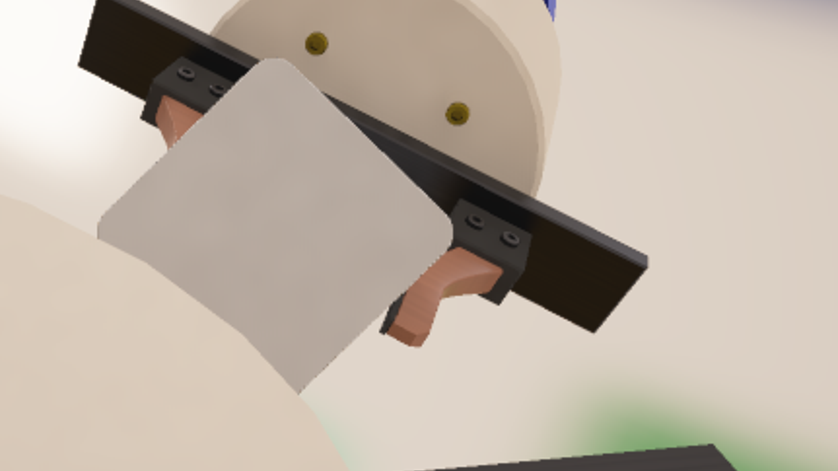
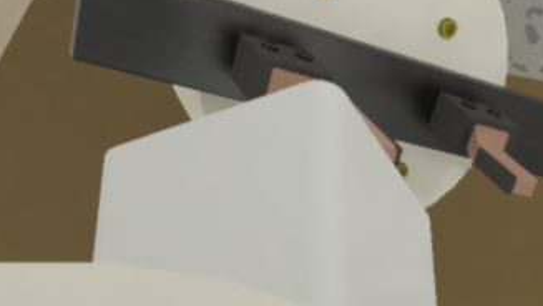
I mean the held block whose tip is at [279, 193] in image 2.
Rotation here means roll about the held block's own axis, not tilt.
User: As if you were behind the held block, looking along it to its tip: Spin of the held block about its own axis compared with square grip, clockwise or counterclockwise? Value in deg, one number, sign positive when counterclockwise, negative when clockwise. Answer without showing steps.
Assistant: 17
